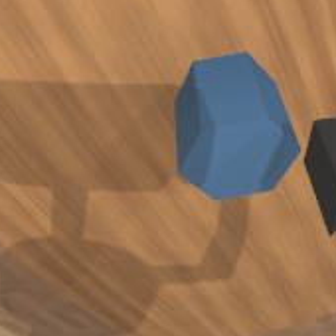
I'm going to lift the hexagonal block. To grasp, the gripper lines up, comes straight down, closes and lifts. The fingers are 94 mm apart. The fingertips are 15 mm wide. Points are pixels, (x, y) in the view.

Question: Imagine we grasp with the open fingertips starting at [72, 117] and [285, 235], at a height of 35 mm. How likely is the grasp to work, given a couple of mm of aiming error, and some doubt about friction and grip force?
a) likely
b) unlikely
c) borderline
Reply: c
